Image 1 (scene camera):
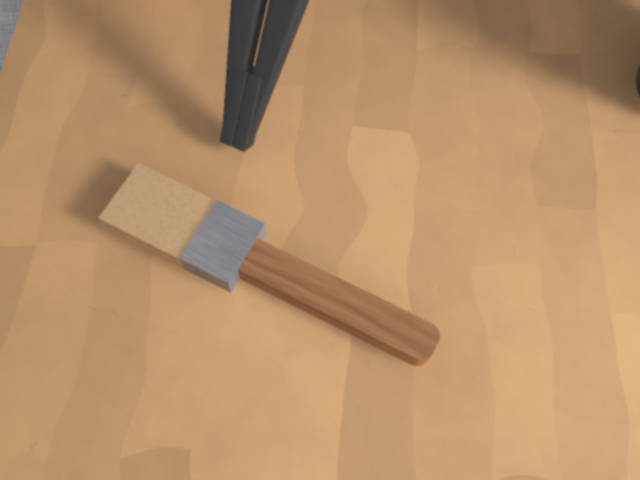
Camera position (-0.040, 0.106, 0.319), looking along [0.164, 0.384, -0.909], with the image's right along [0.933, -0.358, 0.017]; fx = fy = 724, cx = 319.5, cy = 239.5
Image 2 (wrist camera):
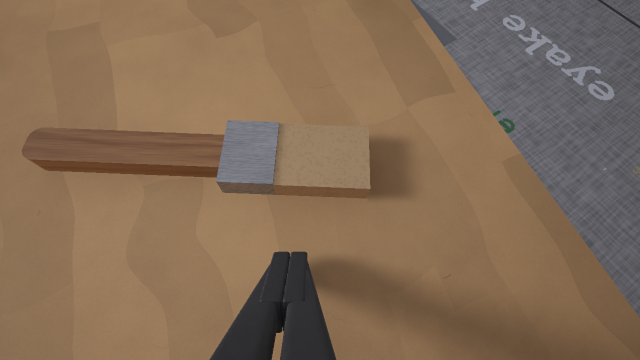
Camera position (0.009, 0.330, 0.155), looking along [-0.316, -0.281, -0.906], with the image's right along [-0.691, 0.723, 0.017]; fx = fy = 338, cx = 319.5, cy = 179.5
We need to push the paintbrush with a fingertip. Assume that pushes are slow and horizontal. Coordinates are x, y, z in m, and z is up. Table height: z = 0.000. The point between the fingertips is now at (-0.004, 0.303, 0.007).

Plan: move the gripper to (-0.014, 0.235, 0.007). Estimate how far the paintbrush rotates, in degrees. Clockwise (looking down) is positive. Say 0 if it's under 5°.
0

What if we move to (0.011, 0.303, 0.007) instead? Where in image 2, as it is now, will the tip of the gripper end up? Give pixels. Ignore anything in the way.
(264, 290)

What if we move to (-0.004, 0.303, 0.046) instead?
(283, 240)

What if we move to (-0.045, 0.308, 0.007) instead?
(361, 208)

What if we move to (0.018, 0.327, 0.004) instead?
(293, 349)
